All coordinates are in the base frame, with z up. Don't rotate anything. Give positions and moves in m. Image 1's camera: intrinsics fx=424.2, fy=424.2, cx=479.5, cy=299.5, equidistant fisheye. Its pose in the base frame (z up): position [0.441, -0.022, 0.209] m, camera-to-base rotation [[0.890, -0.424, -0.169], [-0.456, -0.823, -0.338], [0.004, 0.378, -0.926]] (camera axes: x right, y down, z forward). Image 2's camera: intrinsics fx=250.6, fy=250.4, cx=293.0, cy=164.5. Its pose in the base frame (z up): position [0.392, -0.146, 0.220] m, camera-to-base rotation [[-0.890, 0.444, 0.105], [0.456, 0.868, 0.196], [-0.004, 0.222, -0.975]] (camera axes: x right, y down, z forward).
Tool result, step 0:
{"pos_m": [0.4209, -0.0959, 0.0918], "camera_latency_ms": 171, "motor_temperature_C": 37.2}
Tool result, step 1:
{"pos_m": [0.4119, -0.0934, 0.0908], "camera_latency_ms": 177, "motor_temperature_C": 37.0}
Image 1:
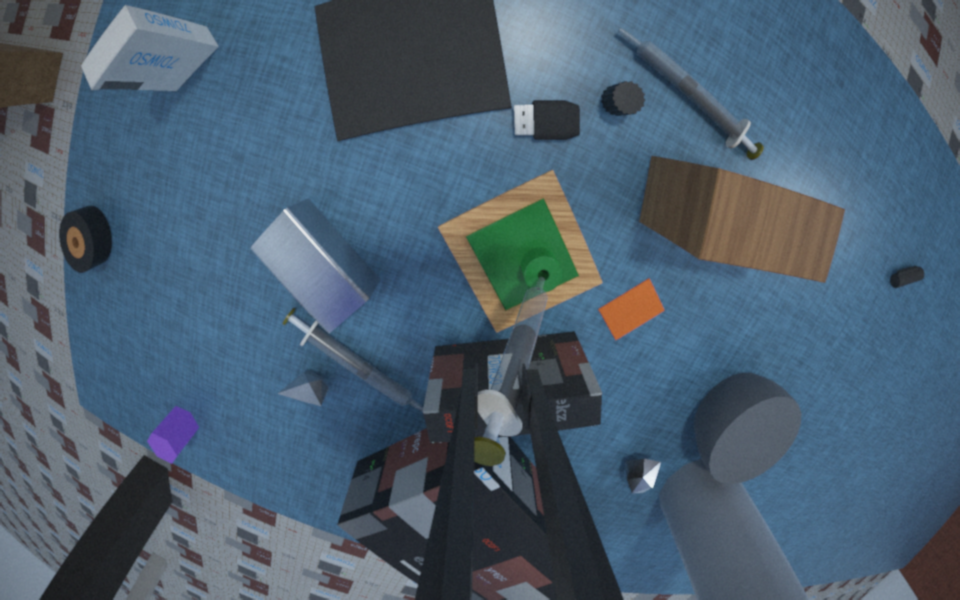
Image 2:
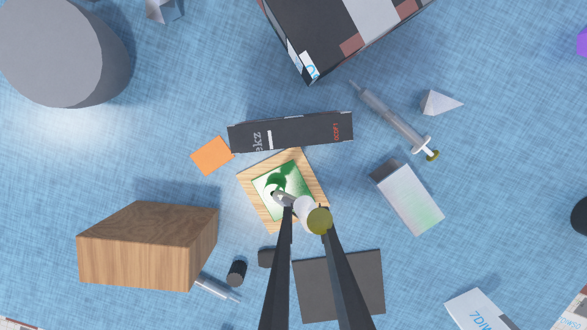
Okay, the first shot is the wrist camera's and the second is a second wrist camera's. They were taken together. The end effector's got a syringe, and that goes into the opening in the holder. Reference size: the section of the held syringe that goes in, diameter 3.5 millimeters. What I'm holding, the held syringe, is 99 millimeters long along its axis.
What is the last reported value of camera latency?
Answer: 177 ms

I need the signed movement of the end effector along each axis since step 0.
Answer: [-0.0090, 0.0025, -0.0010]
